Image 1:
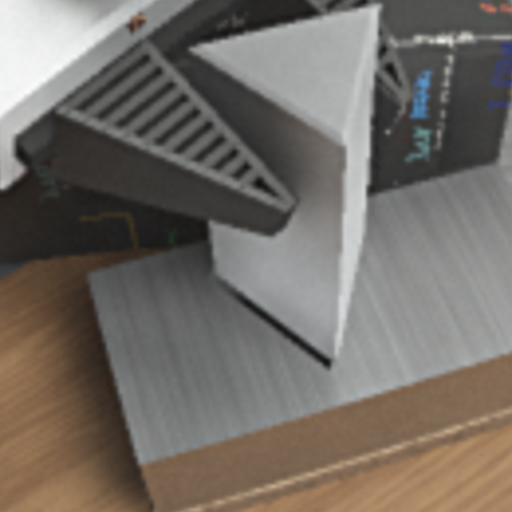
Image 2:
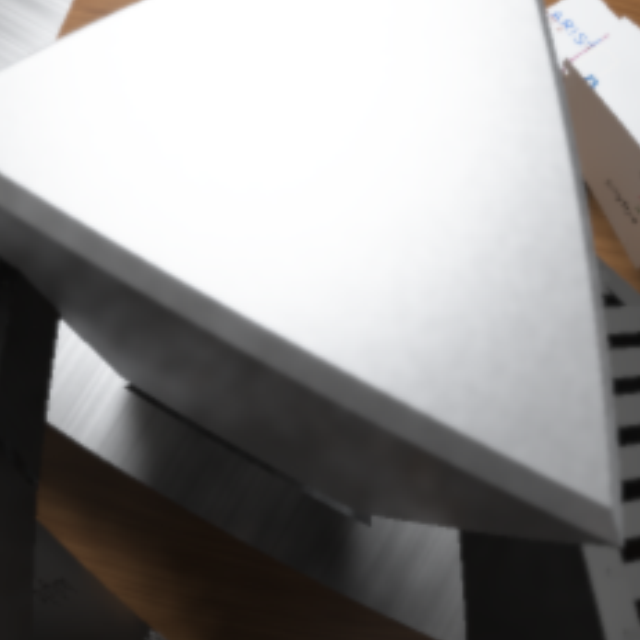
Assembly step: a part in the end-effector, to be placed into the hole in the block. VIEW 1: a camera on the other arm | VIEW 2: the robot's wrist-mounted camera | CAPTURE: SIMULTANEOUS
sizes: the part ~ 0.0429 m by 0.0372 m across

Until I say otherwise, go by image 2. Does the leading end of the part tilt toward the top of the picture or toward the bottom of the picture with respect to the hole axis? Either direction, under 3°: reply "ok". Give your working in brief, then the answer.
Leading end at (278, 381)
50 mm back along its center line: (300, 301)
If it were straight, that would be at (300, 302)
The difference has a component of 1.0 px toward the top of the picture
At about 10.29 px/mm, that's 1.0 / 10.29 = 0.1 mm
Its top leans asin(0.1 / 50) = 0° that way
So: ok
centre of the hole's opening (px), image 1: (298, 290)
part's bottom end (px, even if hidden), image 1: (305, 290)
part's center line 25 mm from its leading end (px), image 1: (305, 234)
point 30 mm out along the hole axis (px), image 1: (297, 223)
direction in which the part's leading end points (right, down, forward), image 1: [0.02, 0.53, 0.85]
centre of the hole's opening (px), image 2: (286, 389)
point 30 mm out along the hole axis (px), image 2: (299, 355)
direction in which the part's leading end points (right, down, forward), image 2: [-0.02, 0.37, 0.93]
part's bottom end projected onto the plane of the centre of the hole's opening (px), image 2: (277, 381)
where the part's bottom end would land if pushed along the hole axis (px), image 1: (305, 290)
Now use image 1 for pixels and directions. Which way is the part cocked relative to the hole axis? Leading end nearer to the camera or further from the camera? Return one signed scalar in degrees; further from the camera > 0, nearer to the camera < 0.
0
